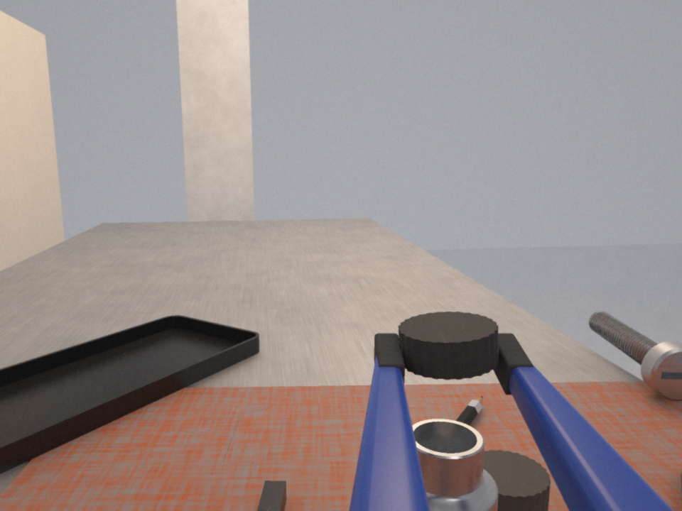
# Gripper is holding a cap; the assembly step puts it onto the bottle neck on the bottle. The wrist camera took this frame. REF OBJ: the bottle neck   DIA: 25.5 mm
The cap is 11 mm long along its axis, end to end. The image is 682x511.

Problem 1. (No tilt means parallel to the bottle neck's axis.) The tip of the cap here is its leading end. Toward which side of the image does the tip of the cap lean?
Right
